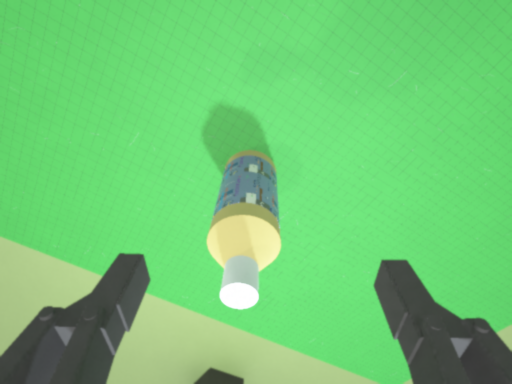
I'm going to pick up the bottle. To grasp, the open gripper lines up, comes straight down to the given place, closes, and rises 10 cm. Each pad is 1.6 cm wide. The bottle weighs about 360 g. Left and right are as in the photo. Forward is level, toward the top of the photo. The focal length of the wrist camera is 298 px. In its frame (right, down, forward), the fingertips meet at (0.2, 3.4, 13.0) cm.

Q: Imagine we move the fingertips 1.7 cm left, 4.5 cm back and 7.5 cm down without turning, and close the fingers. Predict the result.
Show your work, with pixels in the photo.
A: Open fingertips: (170, 233) and (307, 236)
Their height above the table: 16.4 cm
Way in: clear.
Between the pads: nothing. They close 1.8 cm to the side of it.
Answer: The fingers miss it, and close on air.

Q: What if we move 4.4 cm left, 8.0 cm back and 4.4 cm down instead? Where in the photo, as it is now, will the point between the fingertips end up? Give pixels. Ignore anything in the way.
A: (199, 300)

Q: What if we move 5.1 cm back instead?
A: (260, 338)
